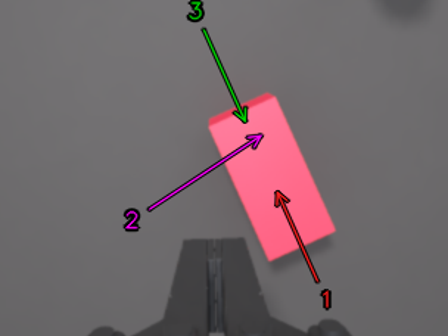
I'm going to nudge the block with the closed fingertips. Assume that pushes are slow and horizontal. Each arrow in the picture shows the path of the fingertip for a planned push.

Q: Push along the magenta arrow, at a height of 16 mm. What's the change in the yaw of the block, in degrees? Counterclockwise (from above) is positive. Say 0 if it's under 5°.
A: -42
